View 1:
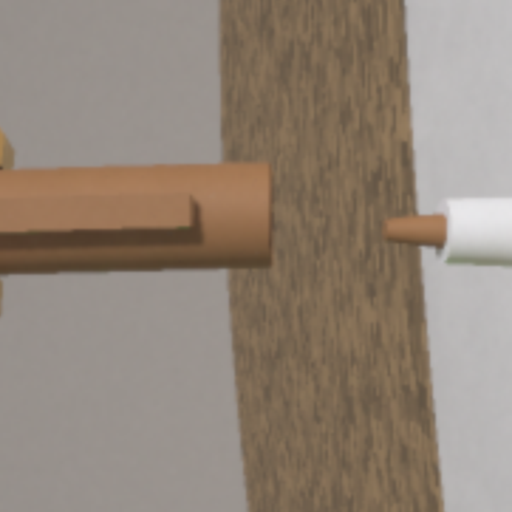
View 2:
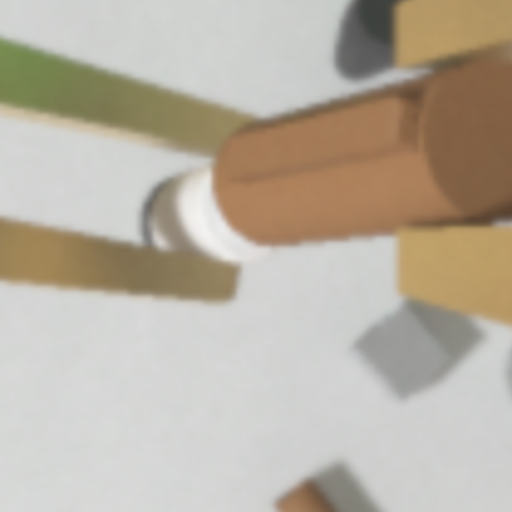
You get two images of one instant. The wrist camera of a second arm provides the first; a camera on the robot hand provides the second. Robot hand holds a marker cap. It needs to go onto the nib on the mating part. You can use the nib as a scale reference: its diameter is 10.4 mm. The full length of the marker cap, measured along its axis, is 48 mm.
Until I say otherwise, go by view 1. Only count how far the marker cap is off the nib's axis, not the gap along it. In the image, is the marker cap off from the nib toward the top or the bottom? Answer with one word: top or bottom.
top

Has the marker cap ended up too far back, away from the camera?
No

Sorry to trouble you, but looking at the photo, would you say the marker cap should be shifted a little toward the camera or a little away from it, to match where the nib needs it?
away

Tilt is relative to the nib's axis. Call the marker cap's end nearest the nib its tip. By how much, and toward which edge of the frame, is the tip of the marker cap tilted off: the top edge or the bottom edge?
2° toward the top edge

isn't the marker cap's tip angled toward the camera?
yes

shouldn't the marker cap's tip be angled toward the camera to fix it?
no

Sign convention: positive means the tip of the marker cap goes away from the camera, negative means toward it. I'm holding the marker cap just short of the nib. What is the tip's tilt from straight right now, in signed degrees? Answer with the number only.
-7
